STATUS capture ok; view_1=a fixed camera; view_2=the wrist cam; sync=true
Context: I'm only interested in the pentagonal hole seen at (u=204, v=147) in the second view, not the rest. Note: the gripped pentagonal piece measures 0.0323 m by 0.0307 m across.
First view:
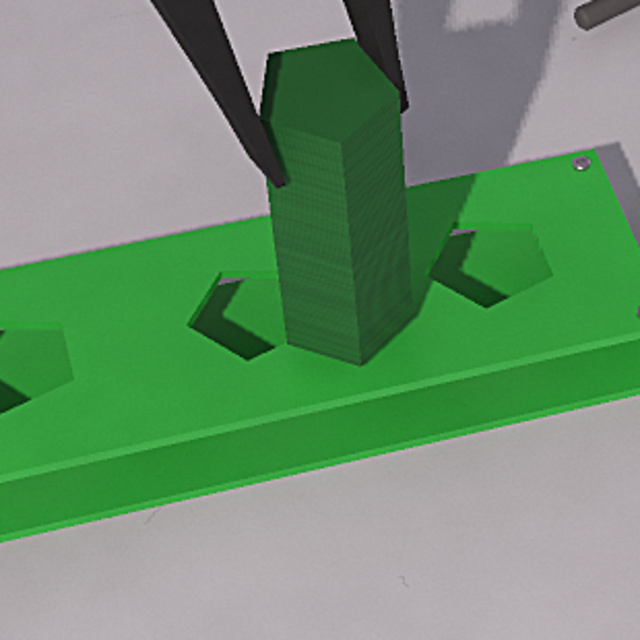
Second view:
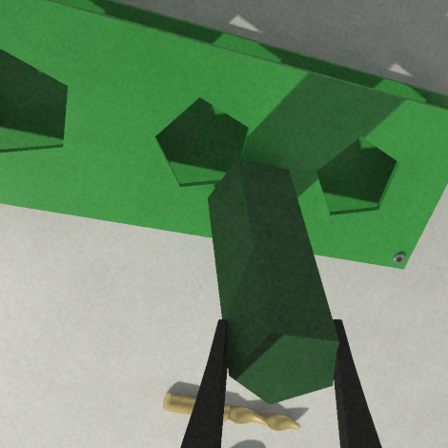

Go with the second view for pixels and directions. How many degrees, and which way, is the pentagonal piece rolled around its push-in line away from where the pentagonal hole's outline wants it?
17° counterclockwise.

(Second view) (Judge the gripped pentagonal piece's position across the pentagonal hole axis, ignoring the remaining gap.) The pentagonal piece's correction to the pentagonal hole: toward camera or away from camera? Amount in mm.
Toward camera, 21 mm.

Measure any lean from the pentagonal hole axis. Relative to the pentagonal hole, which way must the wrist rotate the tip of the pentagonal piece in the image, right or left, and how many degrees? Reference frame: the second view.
Left, 4 degrees

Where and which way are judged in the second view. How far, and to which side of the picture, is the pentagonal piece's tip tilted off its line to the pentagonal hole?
4° to the right

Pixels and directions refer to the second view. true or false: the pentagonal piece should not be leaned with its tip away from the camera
false

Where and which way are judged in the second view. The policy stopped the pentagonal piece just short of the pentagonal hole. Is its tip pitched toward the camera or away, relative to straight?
Its tip is pitched toward the camera.

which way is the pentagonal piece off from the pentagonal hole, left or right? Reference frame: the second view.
right

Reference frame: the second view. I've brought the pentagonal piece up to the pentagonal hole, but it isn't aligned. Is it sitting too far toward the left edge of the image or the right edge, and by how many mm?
The right edge, 12 mm
